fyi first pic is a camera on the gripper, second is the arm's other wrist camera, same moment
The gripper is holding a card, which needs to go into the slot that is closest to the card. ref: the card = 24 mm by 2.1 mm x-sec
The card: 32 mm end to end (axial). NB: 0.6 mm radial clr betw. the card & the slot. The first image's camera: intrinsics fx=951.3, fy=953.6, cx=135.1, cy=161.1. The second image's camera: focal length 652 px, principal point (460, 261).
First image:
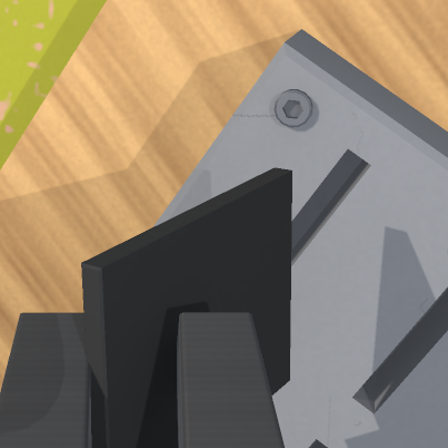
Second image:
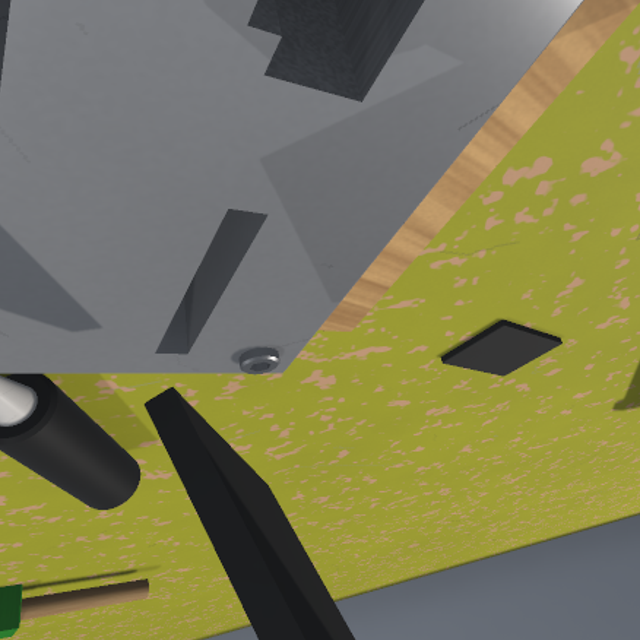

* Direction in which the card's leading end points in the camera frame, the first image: [0.60, -0.23, 0.77]
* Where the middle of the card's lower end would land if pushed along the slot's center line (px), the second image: (204, 293)
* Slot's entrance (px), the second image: (205, 291)
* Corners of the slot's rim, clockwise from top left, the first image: (347, 148), (371, 165), (249, 320), (227, 304)

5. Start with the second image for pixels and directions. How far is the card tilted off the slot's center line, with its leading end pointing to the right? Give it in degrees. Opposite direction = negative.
-19

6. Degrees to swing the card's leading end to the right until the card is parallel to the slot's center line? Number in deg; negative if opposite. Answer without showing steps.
19
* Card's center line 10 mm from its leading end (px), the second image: (271, 553)

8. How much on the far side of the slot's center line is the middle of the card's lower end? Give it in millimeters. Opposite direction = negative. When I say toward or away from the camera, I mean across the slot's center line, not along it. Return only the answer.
0

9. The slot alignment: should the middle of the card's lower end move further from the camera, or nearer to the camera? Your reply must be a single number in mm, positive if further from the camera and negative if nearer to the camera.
0
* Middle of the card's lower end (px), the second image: (216, 450)
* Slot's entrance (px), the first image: (296, 237)

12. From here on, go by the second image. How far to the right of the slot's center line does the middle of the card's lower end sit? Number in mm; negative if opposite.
0
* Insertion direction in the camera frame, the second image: [-0.26, -0.82, 0.50]

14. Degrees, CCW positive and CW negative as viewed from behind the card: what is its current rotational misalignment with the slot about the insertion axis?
34°

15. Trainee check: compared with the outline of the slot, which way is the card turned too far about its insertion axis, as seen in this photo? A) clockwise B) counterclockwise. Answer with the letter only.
B
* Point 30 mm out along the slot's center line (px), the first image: (263, 328)
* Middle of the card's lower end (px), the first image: (283, 276)
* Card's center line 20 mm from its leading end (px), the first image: (179, 347)

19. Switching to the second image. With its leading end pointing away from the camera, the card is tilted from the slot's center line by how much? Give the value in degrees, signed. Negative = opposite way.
10
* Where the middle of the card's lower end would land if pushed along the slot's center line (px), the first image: (298, 235)
